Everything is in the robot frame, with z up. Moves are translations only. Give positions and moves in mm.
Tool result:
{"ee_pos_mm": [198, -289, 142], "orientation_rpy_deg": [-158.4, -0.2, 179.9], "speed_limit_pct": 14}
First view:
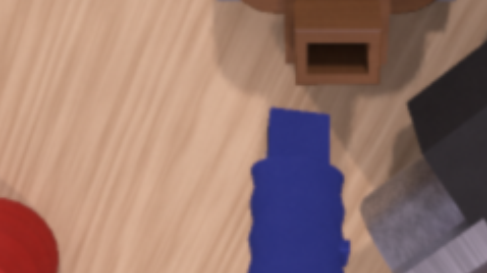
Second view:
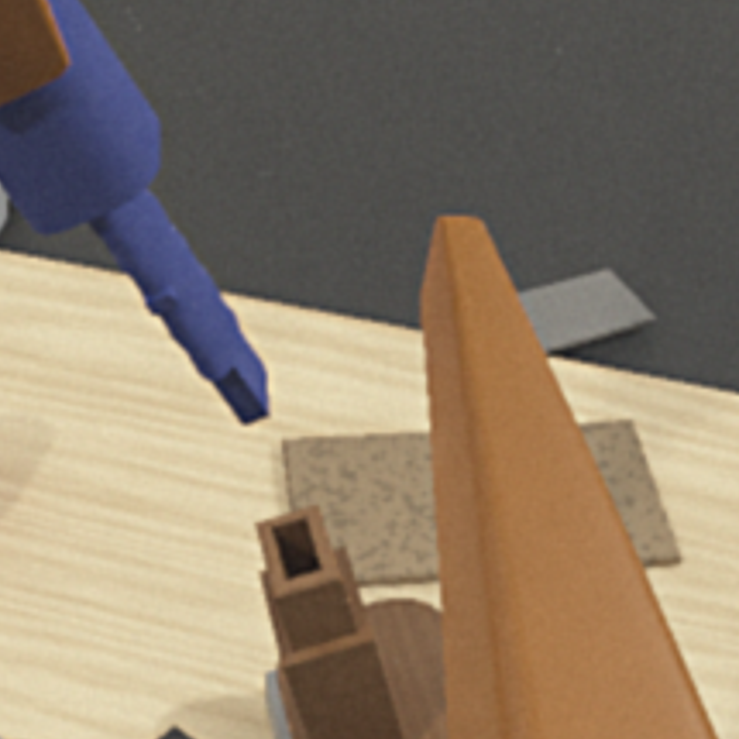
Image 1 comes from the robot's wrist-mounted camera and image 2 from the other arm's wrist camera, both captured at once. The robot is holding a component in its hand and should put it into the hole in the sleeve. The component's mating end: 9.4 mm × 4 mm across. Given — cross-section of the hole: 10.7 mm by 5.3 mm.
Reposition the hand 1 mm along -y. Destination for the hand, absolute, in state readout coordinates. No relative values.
[198, -290, 142]
